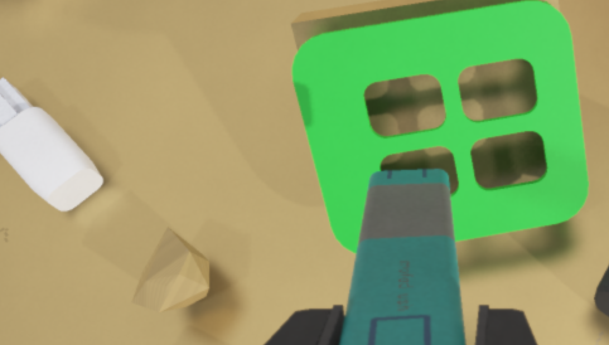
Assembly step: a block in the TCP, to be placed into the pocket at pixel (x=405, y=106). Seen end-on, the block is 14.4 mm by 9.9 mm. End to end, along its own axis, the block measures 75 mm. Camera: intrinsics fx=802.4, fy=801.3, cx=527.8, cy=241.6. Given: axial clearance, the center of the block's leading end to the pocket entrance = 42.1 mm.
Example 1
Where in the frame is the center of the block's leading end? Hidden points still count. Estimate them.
(410, 193)
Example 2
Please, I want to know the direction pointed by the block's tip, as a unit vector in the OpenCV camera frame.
[-0.12, -0.39, 0.91]
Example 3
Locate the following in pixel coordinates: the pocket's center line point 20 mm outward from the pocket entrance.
(403, 129)
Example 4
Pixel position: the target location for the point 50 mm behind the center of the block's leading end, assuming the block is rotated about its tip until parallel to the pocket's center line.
(406, 325)
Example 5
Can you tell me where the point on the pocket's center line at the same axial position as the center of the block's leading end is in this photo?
(401, 161)
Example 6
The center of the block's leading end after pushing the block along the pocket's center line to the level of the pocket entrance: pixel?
(412, 132)
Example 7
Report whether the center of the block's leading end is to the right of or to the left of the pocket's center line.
Right
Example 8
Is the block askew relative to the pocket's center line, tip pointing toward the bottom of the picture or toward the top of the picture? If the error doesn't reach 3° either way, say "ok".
ok
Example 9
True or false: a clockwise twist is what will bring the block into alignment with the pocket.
False
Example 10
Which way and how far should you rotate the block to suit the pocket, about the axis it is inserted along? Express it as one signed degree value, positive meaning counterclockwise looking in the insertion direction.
+8°
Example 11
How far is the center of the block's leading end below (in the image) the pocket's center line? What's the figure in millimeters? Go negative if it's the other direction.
+6.3
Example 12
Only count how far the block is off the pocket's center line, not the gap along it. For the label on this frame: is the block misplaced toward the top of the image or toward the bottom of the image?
Bottom
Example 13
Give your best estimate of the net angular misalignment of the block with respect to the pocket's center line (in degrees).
0°
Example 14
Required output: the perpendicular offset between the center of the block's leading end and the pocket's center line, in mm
6.4 mm
